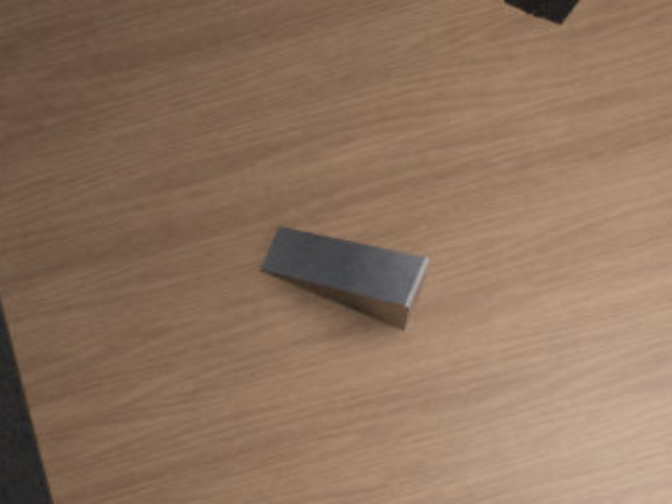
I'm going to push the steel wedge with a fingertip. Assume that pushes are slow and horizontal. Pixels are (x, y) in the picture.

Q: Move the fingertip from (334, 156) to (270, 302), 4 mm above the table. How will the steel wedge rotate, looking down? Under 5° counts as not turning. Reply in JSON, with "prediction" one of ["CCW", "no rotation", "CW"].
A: {"prediction": "CCW"}
